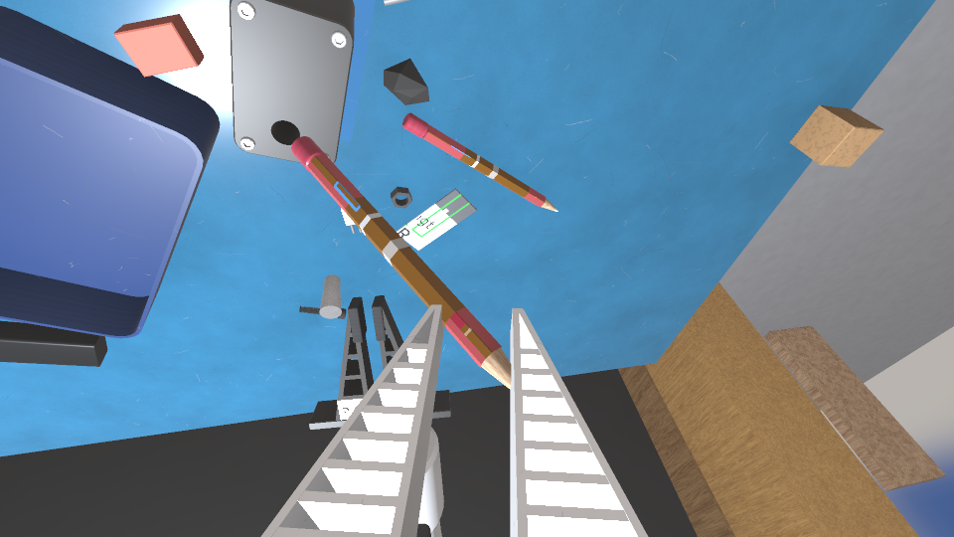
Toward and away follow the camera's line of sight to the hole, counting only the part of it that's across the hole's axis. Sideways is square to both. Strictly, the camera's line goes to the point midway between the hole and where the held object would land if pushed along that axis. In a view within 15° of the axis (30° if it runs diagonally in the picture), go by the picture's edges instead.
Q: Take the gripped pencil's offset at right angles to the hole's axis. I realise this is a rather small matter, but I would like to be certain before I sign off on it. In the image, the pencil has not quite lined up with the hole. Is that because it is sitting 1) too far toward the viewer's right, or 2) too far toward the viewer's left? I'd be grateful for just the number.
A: 1
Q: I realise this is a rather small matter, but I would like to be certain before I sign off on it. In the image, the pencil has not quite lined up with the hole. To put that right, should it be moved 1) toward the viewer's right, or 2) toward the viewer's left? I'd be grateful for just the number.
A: 2
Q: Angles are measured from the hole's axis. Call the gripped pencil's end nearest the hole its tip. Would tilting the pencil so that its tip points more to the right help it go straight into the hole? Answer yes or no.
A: yes
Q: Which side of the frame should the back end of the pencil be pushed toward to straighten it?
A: Left
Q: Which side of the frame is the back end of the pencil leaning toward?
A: Right
